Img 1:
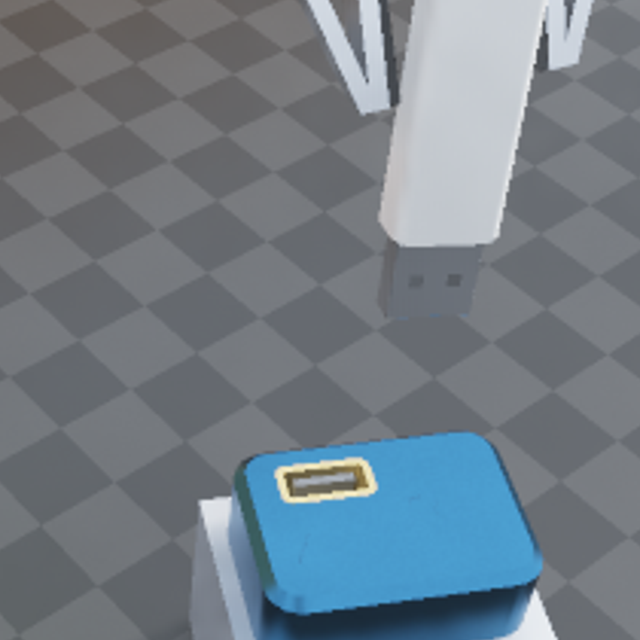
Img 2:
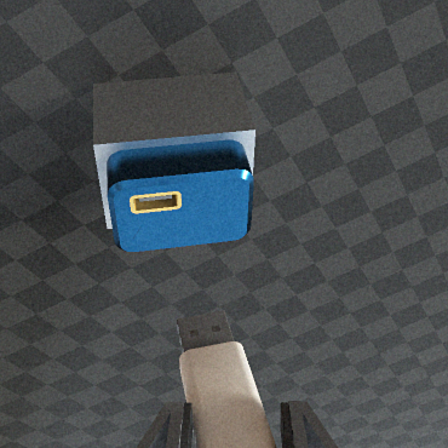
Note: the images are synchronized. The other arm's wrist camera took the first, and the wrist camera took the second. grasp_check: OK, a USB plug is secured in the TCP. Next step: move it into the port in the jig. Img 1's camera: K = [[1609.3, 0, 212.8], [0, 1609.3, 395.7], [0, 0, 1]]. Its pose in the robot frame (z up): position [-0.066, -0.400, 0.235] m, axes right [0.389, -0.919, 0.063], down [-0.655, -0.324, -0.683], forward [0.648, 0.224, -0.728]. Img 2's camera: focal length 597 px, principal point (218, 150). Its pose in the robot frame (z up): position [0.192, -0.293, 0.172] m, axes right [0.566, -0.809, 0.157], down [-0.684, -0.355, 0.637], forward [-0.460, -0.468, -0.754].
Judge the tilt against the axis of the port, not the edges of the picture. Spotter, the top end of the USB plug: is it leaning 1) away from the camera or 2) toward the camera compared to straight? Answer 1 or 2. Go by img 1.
1

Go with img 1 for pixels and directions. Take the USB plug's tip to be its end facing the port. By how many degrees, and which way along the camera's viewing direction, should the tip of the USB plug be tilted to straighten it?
12° away from the camera

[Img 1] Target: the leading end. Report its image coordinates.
(422, 308)

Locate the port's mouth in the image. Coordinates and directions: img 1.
(326, 480)

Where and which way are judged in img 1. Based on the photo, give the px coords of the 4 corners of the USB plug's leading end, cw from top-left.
(375, 301), (459, 298), (470, 315), (385, 319)

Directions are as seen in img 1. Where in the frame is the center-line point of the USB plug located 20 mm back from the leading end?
(447, 175)

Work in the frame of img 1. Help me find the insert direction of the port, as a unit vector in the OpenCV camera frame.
[-0.06, 0.68, 0.73]

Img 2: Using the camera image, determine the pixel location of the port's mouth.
(155, 202)

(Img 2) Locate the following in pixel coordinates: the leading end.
(200, 320)

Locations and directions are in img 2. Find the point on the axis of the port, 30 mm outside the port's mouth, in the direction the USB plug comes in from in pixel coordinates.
(165, 285)

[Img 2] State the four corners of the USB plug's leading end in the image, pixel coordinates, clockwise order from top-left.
(176, 318), (224, 309), (224, 322), (177, 331)

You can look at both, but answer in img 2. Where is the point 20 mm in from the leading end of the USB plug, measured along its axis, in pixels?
(218, 385)

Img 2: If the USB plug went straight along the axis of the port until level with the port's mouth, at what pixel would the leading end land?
(183, 208)

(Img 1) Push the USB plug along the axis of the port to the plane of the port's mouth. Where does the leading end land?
(382, 494)
